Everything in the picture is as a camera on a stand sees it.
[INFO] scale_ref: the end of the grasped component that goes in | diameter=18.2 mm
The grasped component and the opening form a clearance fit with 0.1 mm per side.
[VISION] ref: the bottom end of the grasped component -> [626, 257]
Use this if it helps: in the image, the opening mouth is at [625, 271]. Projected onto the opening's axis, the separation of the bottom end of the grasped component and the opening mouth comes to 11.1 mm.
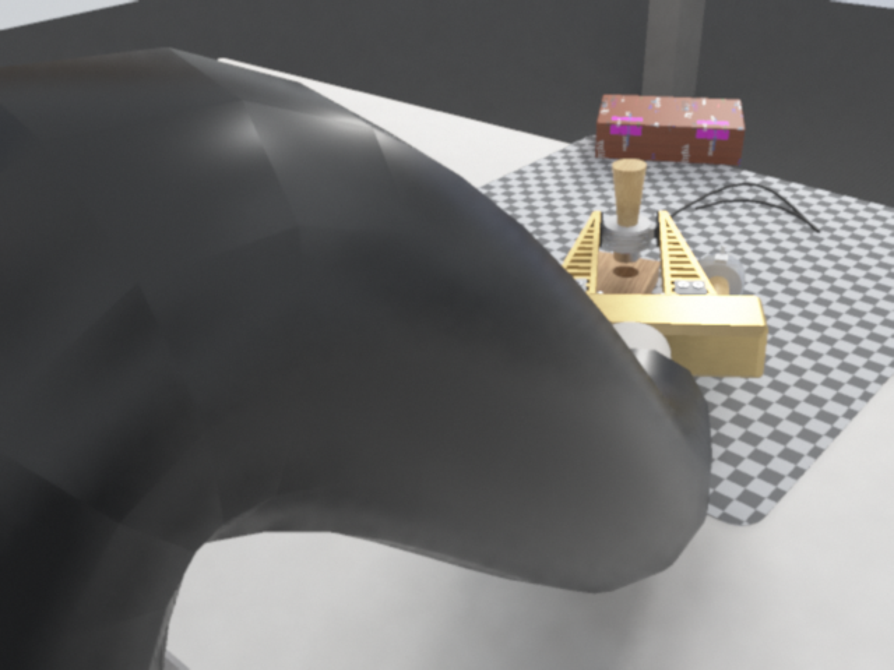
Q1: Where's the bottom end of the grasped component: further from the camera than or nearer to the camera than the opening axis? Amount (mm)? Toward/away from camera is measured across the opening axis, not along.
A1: 0.6 mm nearer
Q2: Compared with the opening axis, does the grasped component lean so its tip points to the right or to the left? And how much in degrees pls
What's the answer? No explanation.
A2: 2.6° right
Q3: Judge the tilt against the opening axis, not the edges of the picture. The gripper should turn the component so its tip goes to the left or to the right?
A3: So the tip goes to the left.
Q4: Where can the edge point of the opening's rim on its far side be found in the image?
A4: [626, 265]
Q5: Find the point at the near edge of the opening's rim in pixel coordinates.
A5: [625, 277]
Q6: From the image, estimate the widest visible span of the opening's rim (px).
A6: 27
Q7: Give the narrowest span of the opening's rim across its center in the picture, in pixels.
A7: 12
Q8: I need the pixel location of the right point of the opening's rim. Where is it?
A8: [639, 272]
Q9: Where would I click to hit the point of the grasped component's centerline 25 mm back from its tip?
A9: [627, 224]
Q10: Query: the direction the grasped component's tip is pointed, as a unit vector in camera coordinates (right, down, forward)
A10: [0.07, 0.86, 0.50]
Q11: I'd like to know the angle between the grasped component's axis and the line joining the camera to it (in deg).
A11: 63.5
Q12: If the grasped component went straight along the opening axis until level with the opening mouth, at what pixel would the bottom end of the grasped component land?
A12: [625, 272]
